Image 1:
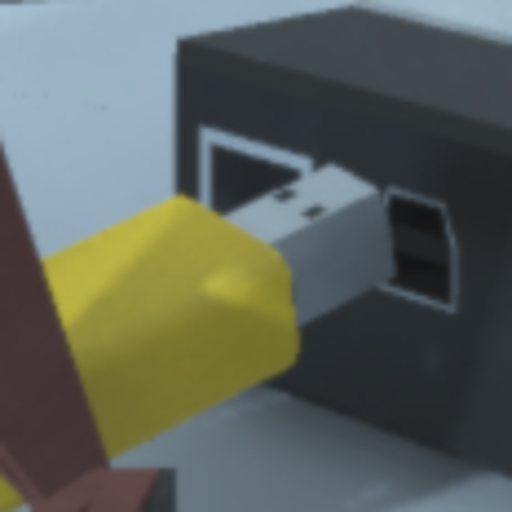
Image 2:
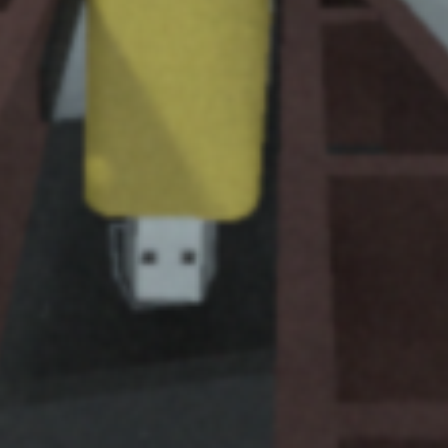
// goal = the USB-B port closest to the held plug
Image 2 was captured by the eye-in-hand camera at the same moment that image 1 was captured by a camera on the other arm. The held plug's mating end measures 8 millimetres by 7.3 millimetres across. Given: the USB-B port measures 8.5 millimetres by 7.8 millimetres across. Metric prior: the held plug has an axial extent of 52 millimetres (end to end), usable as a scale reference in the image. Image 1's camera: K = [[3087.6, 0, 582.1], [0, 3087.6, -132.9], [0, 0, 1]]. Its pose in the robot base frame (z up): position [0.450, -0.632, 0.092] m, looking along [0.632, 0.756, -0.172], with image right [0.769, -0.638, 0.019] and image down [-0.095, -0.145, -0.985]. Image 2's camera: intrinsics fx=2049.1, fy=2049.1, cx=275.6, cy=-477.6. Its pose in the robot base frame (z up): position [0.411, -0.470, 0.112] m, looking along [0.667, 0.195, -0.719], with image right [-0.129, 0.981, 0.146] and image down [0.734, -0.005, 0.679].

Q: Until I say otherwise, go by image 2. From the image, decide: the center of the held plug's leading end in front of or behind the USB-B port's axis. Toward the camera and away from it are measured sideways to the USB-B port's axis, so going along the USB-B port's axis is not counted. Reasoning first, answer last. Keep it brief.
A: Image 2: tip at (168, 268), USB-B port at (163, 261)
Image 1: tip at (360, 216), USB-B port at (416, 247)
Let g be the gap along the axis, d the offset away from image 2's camera, and s the offset to the right in image 2
s ≈ 0.5 mm
In image 2 it looks -0.6 mm out along the axis: 0.45 g + 0.89 d = -0.6
In image 1 it looks 3.5 mm out along the axis: 0.76 g + 0.3 d + 0.58 s = 3.5
Solving: g = 5.6 mm, d = -3.5 mm
So: in front
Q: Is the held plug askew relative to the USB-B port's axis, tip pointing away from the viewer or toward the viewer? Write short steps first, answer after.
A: If it were straight, the held plug would be seen about 27° from end-on
It's seen about 40° from end-on
Its tail end leans 40 - 27 = 13° away from the viewer, so its tip points toward the viewer
So: toward
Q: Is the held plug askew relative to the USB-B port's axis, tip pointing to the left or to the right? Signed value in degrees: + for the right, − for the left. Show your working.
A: Tip at (168, 268)
30 mm back along its center line: (178, 22)
If it were straight, that would be at (163, 88)
The difference has a component of 17.8 px to the right
At about 12.24 px/mm, that's 17.8 / 12.24 = 1.5 mm
Its tail end leans asin(1.5 / 30) = 3° that way, so its tip points to the left
So: -3
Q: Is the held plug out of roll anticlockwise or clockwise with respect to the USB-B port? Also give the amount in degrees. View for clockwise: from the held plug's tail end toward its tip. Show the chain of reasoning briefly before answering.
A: Across its tip, its midline runs from (124, 266) to (212, 269)
Matched to the USB-B port, that would run from (124, 272) to (212, 264)
So it's rolled about 9° clockwise
So: 9° clockwise
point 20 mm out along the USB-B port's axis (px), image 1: (219, 300)
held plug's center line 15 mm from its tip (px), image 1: (205, 293)
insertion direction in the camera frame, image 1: [0.69, -0.11, 0.71]
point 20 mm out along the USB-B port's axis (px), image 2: (159, 150)
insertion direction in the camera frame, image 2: [-0.02, 0.73, 0.68]
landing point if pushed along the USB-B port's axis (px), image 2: (169, 297)
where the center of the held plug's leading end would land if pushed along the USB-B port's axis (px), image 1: (414, 202)
